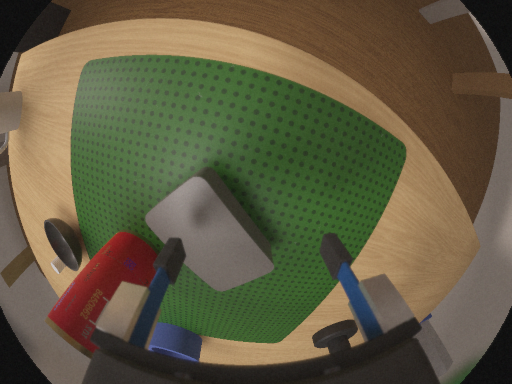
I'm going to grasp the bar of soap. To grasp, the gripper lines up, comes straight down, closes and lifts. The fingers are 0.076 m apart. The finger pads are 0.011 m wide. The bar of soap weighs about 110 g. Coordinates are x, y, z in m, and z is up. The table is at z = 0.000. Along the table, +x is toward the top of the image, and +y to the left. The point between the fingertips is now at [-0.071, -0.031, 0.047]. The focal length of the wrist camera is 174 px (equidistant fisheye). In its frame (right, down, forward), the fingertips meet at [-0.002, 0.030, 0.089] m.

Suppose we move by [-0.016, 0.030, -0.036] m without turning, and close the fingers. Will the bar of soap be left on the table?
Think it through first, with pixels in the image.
Open fingertips: [167, 233] and [262, 234]
Their height above the table: 0.012 m
Way in: clear.
The fingers overlap it by 0.015 m from their tips.
Width at the pads: 0.070 m
Once gripped, the pads press on it about 25° from head-on.
Weight: about 110 g
Center of mass: [212, 236], 0.001 m horizontally from the middle of where it's gripped
The pads can hold that.
Answer: No

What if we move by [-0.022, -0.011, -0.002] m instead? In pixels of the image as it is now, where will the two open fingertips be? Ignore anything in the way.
[209, 273] and [328, 266]

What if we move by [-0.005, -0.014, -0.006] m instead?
[211, 248] and [336, 241]
